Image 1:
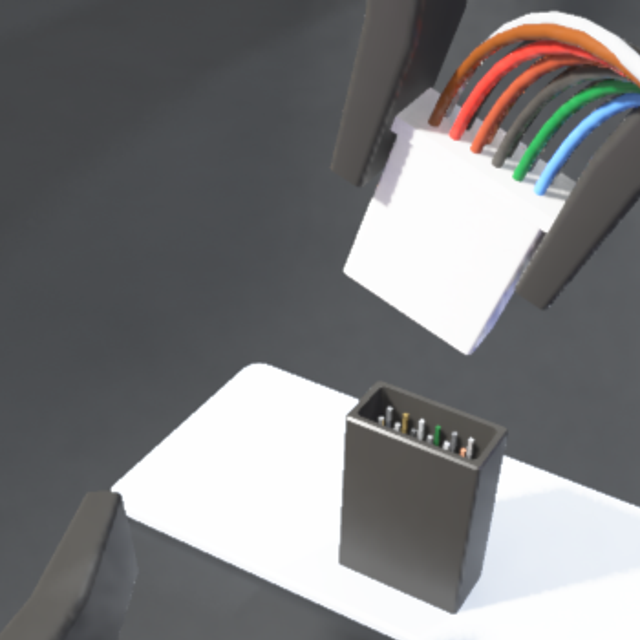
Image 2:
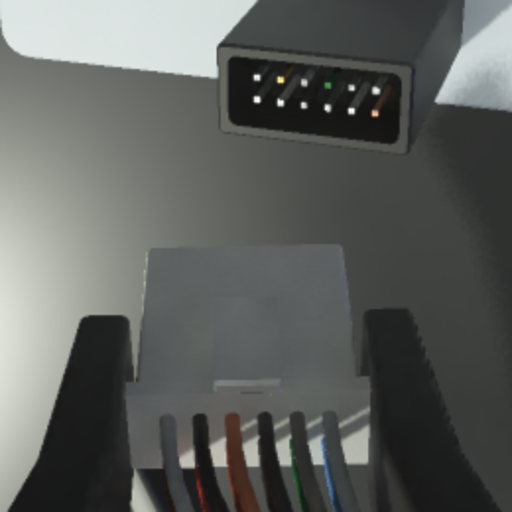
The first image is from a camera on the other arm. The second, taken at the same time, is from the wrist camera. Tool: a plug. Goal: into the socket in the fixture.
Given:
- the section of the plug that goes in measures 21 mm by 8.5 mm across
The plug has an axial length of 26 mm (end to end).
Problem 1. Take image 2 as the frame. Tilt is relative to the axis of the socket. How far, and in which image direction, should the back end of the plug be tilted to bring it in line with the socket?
18° to the left
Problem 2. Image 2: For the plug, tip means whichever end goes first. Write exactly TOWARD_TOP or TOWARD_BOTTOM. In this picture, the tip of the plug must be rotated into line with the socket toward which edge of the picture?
TOWARD_BOTTOM
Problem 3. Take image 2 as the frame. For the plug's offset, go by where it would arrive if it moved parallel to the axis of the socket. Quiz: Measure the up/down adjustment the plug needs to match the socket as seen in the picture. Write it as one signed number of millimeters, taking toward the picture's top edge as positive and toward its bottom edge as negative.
+8.9 mm
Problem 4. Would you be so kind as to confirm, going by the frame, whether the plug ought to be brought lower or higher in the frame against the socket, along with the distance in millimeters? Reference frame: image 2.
Higher, 8.9 mm
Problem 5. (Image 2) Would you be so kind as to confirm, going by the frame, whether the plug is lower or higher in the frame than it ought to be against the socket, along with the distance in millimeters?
Lower, 8.9 mm
